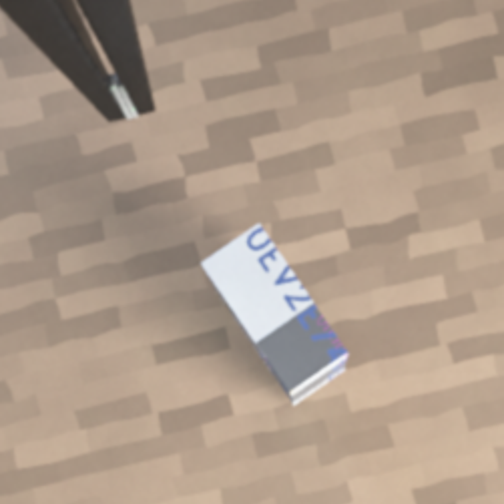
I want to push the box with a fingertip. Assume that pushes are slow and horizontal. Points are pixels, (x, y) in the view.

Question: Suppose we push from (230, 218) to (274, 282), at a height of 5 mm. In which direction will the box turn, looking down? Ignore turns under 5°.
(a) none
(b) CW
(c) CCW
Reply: b
